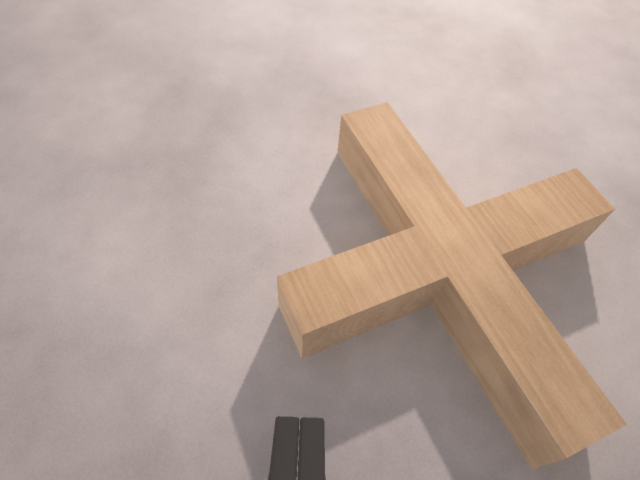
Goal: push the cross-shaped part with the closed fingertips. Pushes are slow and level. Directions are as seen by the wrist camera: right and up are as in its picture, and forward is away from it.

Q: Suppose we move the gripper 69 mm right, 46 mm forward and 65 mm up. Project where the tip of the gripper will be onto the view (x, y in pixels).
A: (478, 215)

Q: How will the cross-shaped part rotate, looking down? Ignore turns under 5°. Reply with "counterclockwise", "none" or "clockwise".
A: none

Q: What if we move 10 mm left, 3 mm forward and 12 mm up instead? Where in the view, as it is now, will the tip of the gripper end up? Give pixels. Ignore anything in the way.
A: (265, 384)
